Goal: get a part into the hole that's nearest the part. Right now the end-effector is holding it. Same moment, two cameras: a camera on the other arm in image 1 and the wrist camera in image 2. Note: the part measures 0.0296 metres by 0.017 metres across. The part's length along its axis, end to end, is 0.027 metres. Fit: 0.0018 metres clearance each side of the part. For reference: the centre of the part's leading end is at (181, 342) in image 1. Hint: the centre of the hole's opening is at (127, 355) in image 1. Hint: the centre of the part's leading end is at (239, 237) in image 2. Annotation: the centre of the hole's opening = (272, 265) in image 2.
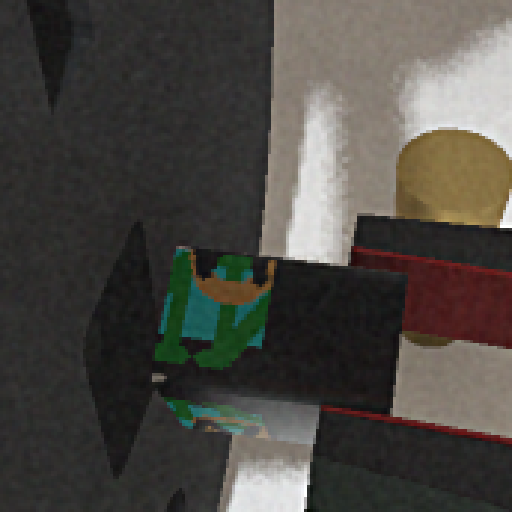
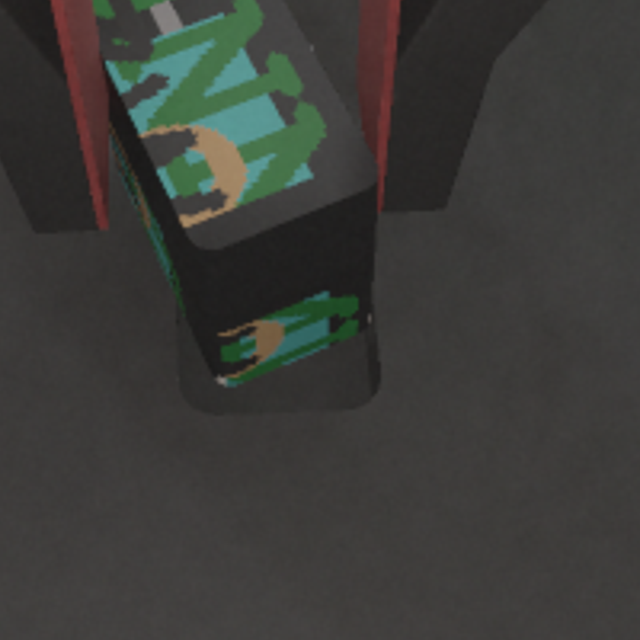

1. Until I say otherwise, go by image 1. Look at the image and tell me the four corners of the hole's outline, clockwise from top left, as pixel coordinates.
(140, 207), (163, 364), (116, 489), (79, 342)
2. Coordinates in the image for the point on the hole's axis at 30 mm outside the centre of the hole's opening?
(362, 402)
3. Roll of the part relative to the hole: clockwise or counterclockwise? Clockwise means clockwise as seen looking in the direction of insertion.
counterclockwise
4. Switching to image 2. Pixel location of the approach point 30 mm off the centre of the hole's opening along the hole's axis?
(286, 104)
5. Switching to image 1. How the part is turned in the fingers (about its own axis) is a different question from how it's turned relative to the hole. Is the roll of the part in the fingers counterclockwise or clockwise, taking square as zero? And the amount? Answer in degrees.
20.4° counterclockwise
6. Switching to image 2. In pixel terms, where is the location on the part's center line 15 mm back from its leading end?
(231, 158)
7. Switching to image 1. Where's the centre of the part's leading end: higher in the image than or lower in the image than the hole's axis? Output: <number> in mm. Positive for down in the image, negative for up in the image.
-3
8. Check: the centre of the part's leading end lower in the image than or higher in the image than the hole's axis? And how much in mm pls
3 mm higher
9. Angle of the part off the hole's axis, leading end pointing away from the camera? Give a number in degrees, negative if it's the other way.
-2.4
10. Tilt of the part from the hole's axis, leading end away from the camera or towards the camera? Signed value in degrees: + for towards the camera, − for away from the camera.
2.4
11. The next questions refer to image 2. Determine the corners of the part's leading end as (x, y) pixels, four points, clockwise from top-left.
(111, 156), (257, 100), (379, 325), (219, 392)
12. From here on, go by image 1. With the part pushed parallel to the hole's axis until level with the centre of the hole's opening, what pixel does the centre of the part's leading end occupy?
(137, 333)
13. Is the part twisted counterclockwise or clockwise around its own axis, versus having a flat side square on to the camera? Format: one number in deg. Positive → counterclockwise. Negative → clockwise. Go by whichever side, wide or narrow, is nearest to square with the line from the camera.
-14.1
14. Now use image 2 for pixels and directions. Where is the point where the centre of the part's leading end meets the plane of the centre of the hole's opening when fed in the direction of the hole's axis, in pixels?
(238, 265)
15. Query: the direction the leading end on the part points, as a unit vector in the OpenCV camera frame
[0.04, 0.53, 0.84]
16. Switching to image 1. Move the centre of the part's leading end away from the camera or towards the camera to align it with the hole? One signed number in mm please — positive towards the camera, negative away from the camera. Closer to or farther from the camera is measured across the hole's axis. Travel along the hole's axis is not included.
2
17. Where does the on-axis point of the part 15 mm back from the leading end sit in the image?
(298, 358)
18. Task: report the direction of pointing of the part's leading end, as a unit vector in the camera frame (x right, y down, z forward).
[-0.99, -0.12, 0.09]
